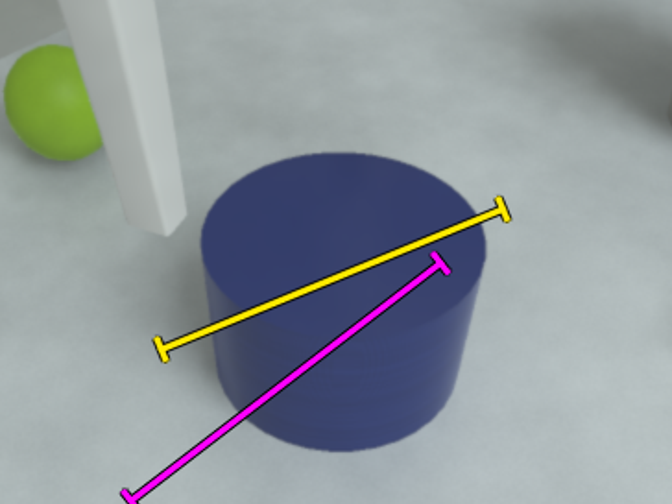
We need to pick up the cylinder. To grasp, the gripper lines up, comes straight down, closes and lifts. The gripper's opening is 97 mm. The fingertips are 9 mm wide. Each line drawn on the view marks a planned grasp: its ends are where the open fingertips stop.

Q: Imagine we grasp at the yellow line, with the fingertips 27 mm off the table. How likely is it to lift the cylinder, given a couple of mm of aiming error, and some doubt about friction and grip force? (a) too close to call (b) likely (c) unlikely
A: b
